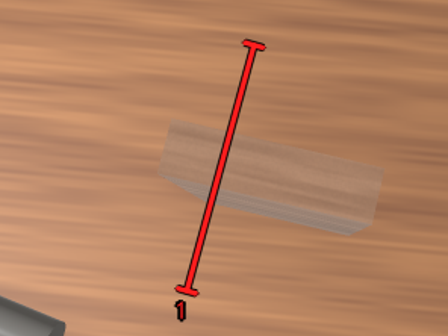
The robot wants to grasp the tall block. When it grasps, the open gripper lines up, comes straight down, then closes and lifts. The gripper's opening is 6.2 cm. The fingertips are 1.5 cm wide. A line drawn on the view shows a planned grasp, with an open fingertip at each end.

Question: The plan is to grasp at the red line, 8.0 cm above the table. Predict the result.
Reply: The fingers miss it, and close on air.
